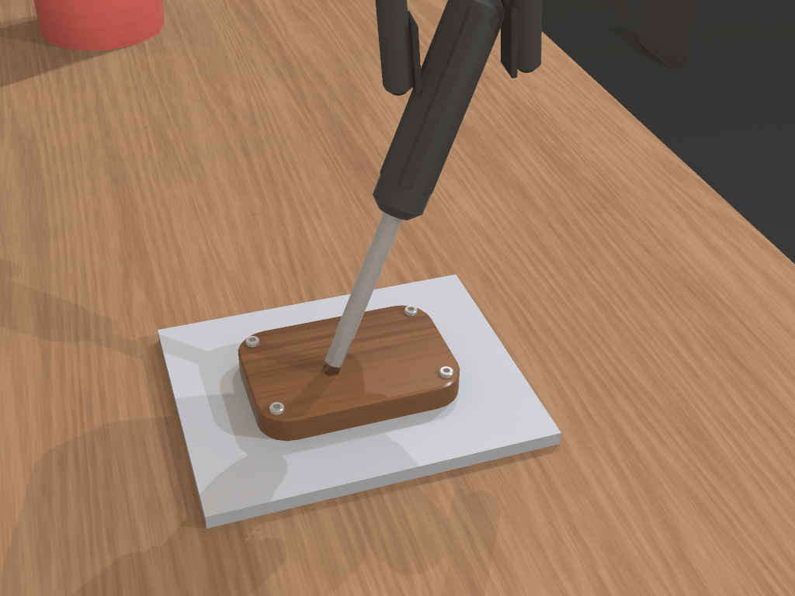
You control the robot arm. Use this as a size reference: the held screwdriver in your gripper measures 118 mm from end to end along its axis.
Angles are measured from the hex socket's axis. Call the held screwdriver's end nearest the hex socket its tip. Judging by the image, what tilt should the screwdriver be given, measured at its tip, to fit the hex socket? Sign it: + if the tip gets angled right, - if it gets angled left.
22.1°
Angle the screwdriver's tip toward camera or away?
away
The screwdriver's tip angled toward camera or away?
toward
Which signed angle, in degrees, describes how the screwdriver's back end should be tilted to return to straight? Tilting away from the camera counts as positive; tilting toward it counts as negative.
-17.2°
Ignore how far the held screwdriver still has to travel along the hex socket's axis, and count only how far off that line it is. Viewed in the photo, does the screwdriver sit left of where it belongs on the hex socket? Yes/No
No
